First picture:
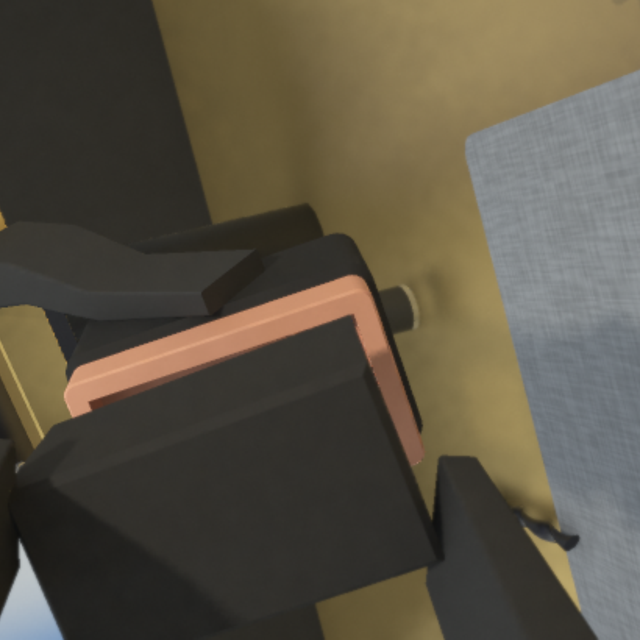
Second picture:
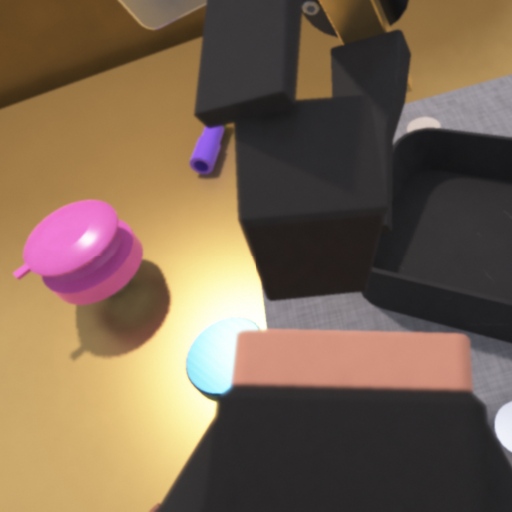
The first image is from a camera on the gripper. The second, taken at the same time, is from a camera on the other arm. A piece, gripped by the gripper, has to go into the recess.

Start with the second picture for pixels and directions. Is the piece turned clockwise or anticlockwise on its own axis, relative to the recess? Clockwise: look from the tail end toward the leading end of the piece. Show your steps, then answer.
Across its leading end, its midline runs from [260, 271] to [371, 260]
Matched to the recess, that would run from [261, 272] to [371, 260]
So it's rolled about 2° anticlockwise
=> Anticlockwise

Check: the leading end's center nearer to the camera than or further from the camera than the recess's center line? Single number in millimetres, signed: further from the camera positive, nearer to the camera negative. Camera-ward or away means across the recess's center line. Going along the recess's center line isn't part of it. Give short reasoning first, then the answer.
The second picture: leading end at [316, 266], recess at [351, 363]
The first picture: leading end at [231, 446], recess at [244, 425]
Let g be the gap along the axis, d the offset away from the second picture's camera, and s the offset to the right in the second picture
s ≈ -7.1 mm
In the second picture it looks 18.1 mm out along the axis: 0.99 g - 0.16 d - 0.01 s = 18.1
In the first picture it looks -1.9 mm across the axis (right is positive): 0.93 d + 0.36 s = -1.9
Solving: g = 18.3 mm, d = 0.7 mm
=> +0.7

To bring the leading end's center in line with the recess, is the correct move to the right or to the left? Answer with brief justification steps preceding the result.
Leading end at [316, 266], recess at [351, 363]
Gap along the axis ≈ 18.4 mm
Pushed straight in, it lands at [311, 363]
Its miss has a component of 39.7 px to the left
Scale that way ≈ 5.62 px/mm
Offset = 39.7 / 5.62 = 7.1 mm
=> Right

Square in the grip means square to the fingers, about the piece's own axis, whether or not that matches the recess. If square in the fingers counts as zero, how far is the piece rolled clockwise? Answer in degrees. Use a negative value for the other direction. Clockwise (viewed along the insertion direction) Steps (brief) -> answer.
Across its leading end, its midline runs from [260, 271] to [371, 260]
Square in the fingers, that would run from [267, 278] to [368, 253]
So it's rolled about 24° anticlockwise
=> -24

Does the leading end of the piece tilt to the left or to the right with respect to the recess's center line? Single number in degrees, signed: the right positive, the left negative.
+8

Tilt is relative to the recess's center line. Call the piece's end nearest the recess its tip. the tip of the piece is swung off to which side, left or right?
right
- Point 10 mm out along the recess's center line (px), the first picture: [245, 458]
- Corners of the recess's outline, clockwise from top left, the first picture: [87, 401], [353, 313], [401, 449], [143, 529]
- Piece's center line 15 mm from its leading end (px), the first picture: [223, 496]
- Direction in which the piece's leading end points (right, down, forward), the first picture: [0.09, -0.11, 0.99]
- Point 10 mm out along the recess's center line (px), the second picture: [352, 309]
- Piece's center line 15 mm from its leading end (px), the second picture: [309, 197]
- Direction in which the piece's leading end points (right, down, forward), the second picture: [0.12, 0.92, -0.38]
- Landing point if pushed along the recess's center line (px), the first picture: [231, 386]

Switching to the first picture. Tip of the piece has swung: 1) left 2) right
2

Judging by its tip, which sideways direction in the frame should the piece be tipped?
Left
